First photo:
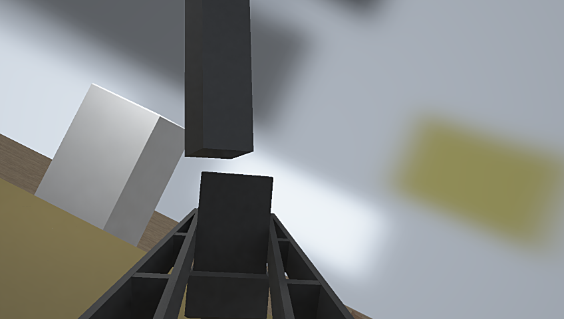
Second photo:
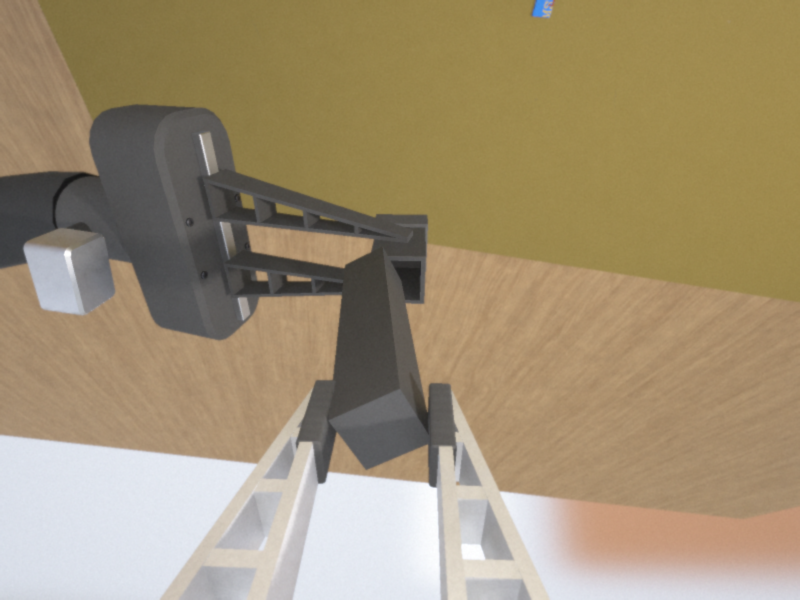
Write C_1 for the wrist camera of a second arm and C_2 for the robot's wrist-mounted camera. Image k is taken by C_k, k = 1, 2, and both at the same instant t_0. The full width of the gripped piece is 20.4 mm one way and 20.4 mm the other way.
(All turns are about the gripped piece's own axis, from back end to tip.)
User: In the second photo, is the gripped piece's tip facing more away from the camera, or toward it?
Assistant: away
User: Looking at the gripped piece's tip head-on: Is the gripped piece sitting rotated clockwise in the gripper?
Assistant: yes
